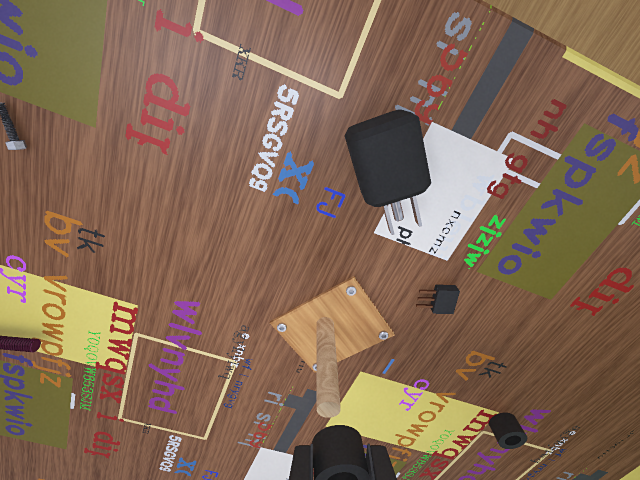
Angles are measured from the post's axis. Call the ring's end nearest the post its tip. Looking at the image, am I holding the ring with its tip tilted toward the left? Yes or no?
Yes

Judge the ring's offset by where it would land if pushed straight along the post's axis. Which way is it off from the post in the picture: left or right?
Right

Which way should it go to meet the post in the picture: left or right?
Left

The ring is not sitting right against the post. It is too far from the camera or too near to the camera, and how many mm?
Too near to the camera, by 3.2 mm.

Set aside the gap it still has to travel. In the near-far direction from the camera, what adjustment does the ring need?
Move it farther from the camera.

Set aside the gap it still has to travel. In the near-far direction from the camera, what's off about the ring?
It's too near the camera.
